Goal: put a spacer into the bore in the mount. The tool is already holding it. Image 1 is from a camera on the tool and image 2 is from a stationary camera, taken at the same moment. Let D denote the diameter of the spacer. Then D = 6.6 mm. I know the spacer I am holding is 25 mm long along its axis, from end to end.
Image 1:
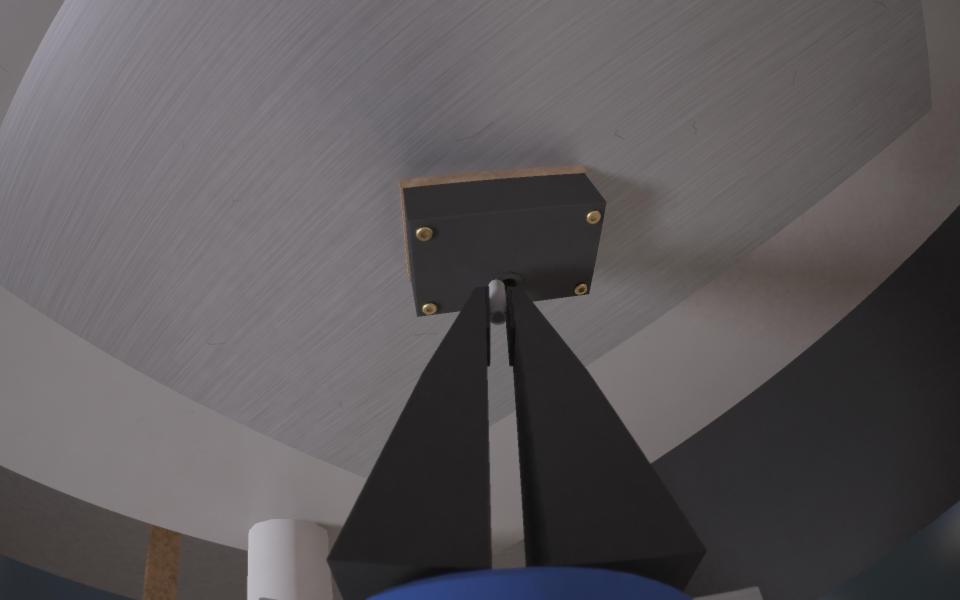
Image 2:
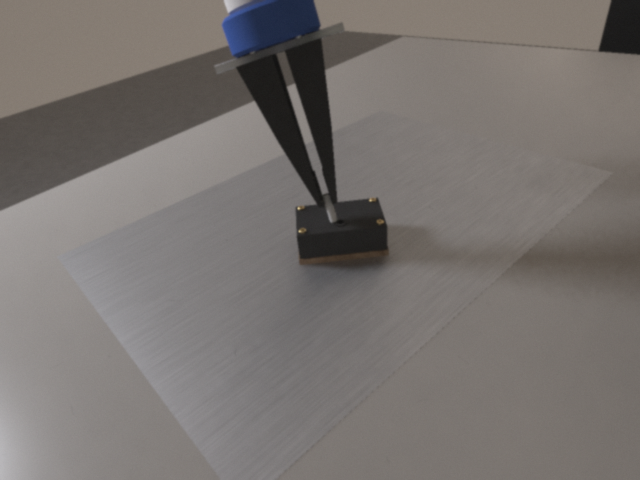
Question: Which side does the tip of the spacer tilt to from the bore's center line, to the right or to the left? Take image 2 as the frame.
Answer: right

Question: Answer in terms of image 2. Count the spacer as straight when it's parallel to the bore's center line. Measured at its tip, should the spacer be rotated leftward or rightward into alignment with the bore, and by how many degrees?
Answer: Leftward, 12°

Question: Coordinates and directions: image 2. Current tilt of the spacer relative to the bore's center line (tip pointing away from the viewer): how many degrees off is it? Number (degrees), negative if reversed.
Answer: -13

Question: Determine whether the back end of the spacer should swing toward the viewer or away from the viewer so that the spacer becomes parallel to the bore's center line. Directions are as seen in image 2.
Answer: toward
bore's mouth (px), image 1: [508, 285]
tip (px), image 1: [496, 286]
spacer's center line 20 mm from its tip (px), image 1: [497, 311]
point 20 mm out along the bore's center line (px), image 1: [520, 318]
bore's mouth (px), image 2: [340, 221]
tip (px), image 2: [333, 220]
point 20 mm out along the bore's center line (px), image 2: [338, 201]
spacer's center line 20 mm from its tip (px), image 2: [327, 199]
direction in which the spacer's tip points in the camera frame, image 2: [0.30, 0.88, 0.37]
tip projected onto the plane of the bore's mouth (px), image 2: [334, 221]
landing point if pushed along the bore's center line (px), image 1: [495, 285]

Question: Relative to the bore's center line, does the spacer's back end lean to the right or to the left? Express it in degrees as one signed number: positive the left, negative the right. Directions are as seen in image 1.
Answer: 7
